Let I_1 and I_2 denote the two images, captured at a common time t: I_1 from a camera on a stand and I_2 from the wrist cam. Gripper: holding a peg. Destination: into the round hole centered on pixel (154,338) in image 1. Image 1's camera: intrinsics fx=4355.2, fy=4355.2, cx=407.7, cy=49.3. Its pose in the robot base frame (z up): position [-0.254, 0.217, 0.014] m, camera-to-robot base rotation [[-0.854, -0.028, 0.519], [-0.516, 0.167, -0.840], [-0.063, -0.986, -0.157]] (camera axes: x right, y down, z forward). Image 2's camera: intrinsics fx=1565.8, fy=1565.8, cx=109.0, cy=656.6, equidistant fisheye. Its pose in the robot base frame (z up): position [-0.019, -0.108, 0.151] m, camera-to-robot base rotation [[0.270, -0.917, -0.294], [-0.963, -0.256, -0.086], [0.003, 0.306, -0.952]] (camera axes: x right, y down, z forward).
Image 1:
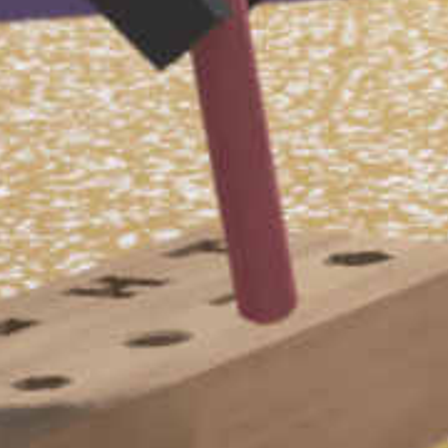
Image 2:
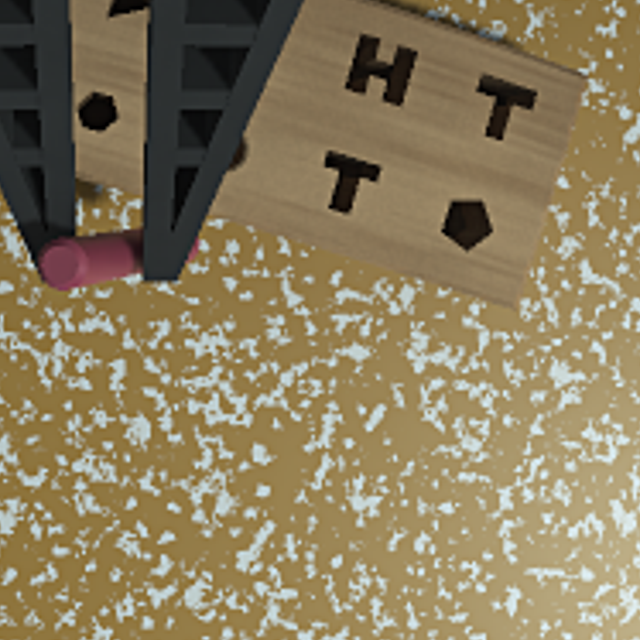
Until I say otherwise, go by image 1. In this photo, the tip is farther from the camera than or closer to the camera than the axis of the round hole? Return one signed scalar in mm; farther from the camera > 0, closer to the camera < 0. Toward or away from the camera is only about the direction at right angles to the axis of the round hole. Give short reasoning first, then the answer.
Tip at (269, 313), round hole at (154, 338)
Gap along the axis ≈ 4.0 mm
Pushed straight in, it lands at (272, 353)
Its miss has a component of 23.8 px closer to the camera
Scale that way ≈ 2.28 px/mm
Offset = 23.8 / 2.28 = 10.4 mm
=> -10.4
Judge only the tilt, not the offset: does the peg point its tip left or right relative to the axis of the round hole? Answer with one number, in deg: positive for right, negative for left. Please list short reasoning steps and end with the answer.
Tip at (269, 313)
30 mm back along its center line: (219, 34)
If it were straight, that would be at (247, 3)
The difference has a component of 31.4 px left
At about 10.69 px/mm, that's 31.4 / 10.69 = 2.9 mm
Its rear end leans asin(2.9 / 30) = 6° that way, so its tip points right
=> 6
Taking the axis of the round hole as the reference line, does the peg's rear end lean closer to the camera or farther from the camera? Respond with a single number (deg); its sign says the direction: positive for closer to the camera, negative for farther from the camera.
17
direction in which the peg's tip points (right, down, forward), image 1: [0.14, 0.89, 0.44]
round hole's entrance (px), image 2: (223, 147)
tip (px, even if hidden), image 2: (181, 243)
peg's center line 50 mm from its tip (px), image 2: (65, 263)
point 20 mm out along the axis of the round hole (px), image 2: (234, 145)
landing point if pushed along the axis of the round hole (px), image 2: (179, 242)
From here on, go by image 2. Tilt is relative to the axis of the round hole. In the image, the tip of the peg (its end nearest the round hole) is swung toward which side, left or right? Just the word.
right
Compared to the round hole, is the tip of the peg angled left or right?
Right.
